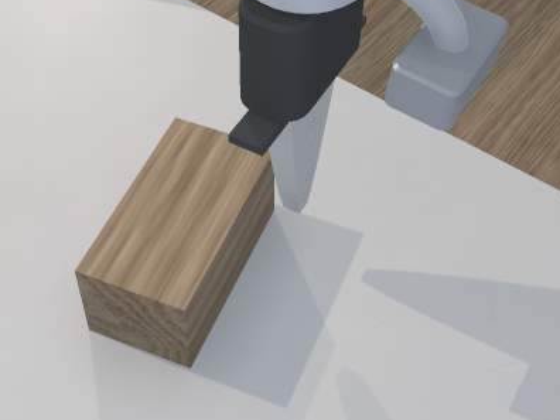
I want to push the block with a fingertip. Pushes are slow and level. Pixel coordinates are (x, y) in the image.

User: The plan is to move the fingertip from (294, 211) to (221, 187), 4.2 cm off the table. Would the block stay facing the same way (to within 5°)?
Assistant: No.
